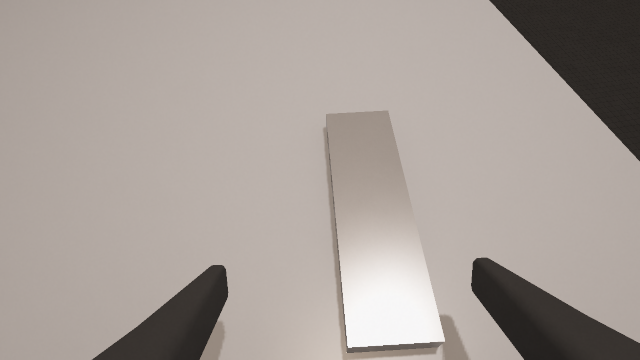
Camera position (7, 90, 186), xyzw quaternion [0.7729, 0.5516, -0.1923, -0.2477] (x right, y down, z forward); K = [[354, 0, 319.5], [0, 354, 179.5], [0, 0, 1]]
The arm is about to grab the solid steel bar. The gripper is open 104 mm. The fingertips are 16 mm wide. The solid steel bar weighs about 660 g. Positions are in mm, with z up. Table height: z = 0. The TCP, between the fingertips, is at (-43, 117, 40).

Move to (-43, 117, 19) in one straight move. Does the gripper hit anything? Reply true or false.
false

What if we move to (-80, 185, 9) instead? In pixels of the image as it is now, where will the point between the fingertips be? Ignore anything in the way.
(432, 202)

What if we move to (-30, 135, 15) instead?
(392, 310)
